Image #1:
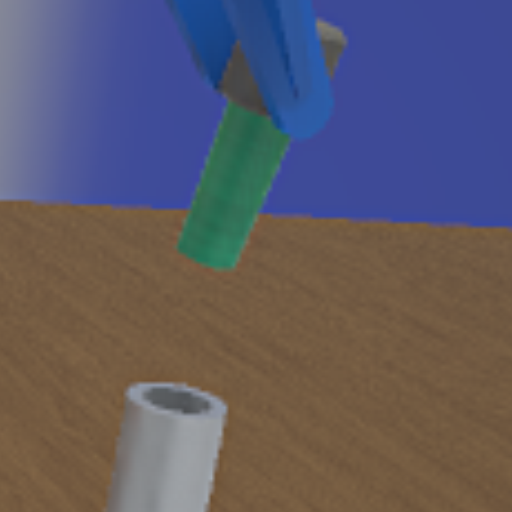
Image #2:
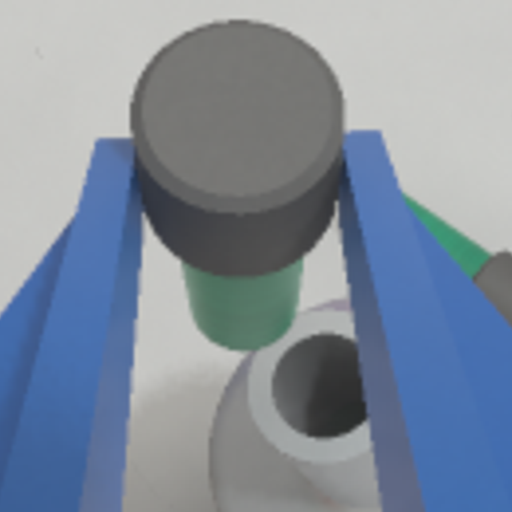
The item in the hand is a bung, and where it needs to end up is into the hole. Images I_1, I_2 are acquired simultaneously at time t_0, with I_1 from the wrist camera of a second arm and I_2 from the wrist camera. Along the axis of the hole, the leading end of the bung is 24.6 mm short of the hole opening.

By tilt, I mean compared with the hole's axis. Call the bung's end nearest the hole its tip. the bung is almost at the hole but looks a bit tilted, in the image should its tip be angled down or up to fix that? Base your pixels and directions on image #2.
its tip should be angled up.

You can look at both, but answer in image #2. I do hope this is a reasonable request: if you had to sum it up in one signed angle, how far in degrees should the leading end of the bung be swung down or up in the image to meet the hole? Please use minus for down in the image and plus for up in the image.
+6°

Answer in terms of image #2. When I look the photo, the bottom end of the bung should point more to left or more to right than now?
right

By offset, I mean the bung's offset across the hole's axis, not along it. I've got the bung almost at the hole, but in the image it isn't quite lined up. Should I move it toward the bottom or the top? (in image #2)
bottom
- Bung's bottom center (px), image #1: x=205, y=256
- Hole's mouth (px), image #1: x=176, y=400
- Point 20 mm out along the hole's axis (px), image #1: x=198, y=290
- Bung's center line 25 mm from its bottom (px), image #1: x=259, y=120
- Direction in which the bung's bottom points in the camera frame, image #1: [-0.31, 0.88, 0.37]
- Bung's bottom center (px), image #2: x=243, y=300
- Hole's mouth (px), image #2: x=325, y=385
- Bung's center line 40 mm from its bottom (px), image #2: x=237, y=124
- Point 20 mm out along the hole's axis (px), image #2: x=299, y=348
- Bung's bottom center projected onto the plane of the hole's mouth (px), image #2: x=281, y=352
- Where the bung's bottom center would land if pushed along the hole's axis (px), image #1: x=180, y=389

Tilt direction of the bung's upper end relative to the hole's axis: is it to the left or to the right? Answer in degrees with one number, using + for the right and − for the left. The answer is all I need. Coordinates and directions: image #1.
10

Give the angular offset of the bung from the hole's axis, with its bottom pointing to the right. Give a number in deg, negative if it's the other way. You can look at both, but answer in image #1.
-10

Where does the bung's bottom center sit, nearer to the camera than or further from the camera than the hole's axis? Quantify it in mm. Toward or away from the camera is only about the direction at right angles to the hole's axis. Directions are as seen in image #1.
Further, 6.3 mm

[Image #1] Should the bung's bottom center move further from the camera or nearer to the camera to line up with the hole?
Nearer
